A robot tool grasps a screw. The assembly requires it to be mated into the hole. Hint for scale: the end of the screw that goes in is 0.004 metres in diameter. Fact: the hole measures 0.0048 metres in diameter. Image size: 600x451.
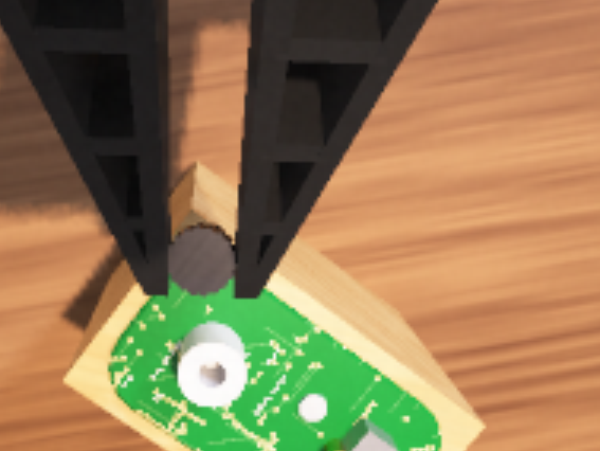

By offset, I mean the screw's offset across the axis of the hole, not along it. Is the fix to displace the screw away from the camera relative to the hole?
Yes
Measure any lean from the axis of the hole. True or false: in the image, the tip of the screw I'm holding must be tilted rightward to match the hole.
False
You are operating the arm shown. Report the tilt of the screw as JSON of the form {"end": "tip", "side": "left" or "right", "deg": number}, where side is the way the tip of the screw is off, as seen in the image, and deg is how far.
{"end": "tip", "side": "right", "deg": 6}
